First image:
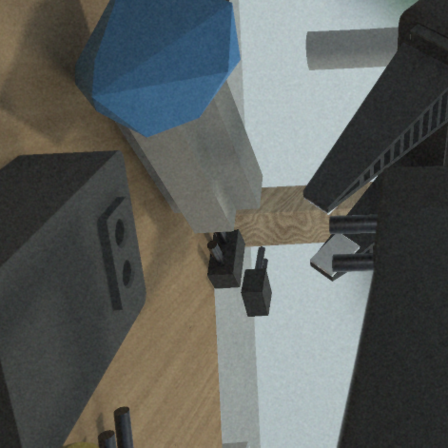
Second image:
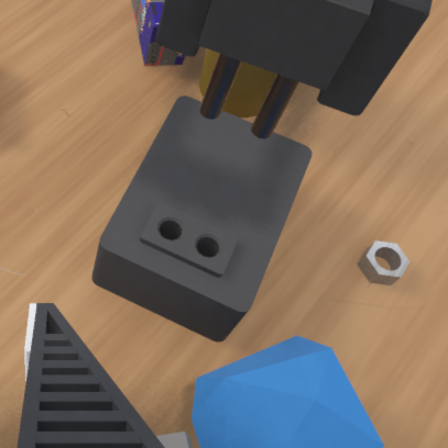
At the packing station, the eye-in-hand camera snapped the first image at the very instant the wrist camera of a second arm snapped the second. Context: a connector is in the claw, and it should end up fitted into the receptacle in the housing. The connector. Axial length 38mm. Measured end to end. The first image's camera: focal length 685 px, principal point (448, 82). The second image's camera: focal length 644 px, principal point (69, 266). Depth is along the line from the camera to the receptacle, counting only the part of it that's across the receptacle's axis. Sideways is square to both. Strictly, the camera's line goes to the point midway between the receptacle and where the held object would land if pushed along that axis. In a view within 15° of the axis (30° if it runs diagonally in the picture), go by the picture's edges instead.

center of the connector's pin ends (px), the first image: (331, 244)
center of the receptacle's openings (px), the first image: (125, 252)
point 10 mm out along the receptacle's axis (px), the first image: (164, 250)
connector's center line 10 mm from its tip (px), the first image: (368, 243)
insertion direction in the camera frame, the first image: [-1.00, 0.04, -0.07]
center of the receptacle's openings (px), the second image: (189, 237)
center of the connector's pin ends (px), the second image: (235, 120)
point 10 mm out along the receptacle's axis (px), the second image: (197, 220)
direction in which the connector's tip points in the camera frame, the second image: [-0.08, 0.48, 0.87]
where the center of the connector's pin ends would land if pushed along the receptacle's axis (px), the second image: (182, 238)
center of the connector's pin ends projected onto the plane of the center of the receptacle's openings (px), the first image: (128, 256)
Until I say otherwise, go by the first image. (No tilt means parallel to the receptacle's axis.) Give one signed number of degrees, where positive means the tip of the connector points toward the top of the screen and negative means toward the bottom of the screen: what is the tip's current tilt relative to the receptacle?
2
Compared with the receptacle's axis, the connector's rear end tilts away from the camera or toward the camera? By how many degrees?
toward, 2°
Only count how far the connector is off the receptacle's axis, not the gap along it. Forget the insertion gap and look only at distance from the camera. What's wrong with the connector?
Too far from the camera.
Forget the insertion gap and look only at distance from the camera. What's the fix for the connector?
Move it toward the camera.
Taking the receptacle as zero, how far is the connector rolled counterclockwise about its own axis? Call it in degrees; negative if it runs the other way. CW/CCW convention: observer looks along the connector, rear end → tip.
3
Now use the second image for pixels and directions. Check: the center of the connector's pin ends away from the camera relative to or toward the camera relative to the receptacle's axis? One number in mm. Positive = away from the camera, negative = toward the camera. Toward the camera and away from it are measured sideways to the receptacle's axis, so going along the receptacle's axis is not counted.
-1
